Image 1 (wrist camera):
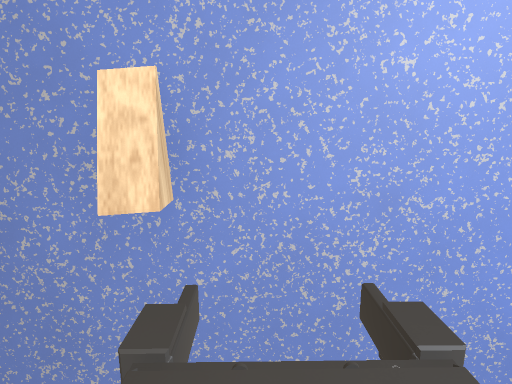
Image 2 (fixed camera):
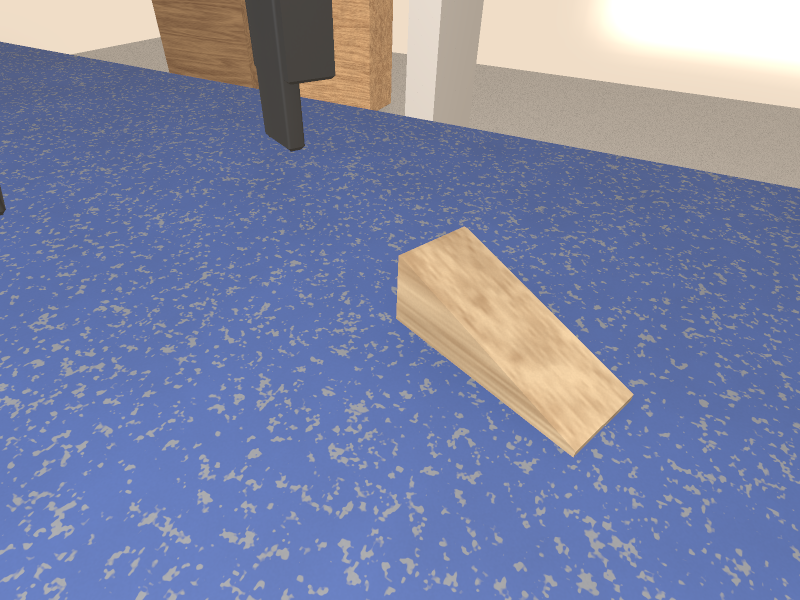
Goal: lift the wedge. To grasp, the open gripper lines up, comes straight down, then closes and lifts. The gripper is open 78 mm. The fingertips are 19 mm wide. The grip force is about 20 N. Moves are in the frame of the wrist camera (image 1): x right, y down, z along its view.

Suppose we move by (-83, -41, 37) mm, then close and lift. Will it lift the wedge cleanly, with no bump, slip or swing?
Yes

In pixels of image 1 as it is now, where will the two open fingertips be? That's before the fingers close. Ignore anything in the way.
(74, 212) and (203, 211)

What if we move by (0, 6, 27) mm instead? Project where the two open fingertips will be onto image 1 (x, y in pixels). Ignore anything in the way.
(207, 294) and (343, 293)

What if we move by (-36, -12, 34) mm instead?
(149, 261) and (279, 260)
